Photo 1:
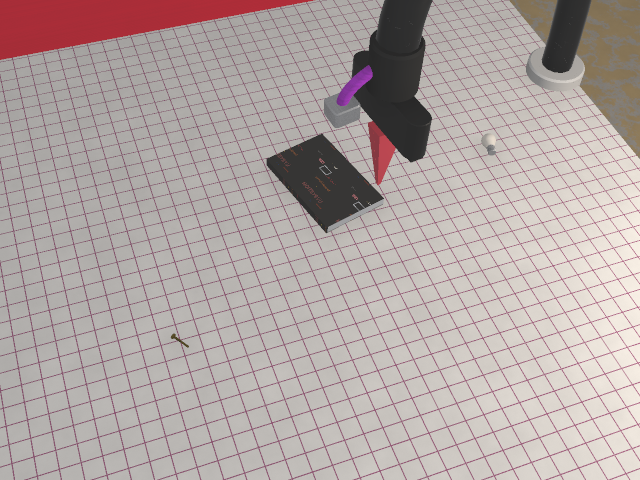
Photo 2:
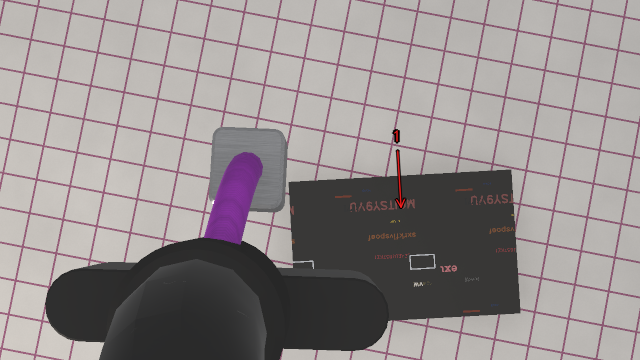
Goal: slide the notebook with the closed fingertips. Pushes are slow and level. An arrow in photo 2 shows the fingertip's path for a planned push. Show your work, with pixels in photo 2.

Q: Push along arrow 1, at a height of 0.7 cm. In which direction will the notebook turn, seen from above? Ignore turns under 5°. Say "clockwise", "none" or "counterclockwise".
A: Center of mass: (403, 247)
Path: (397, 150) to (401, 207)
The line of the push goes through the center of mass.
That leaves almost no lever to turn it.
Answer: none
